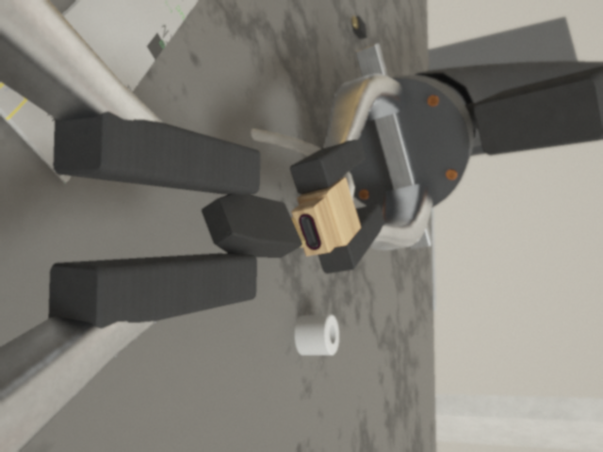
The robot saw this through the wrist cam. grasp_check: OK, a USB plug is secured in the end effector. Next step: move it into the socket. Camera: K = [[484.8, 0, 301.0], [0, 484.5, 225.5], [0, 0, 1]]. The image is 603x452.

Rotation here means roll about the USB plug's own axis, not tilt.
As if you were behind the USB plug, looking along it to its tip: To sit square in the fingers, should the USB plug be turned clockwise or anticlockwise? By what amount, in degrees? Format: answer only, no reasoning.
clockwise, 30.0 degrees
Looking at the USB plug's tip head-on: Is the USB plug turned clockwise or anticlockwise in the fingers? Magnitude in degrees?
clockwise, 30.0 degrees
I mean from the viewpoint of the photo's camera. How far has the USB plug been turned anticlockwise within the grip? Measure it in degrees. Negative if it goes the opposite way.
30.0
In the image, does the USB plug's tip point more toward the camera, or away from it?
away
